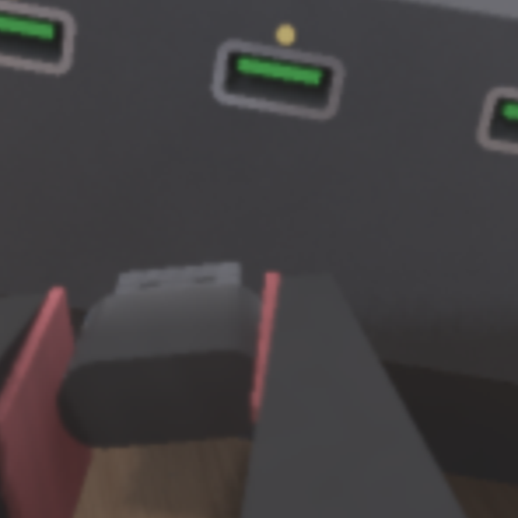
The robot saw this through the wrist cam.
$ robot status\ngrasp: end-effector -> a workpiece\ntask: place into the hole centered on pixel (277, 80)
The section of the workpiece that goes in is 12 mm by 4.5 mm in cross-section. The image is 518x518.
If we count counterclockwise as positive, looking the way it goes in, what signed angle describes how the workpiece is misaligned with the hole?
15°
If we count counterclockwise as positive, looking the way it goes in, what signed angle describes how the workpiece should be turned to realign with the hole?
-15°
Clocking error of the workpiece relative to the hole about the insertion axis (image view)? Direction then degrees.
CCW 15 deg
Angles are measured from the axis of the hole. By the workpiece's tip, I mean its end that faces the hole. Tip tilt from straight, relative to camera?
7° away from the camera.
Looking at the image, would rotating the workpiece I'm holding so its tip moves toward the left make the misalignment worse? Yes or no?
Yes
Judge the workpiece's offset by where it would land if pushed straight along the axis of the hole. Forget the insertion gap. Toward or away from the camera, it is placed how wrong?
Too far away from the camera
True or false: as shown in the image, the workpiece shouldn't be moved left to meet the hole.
True
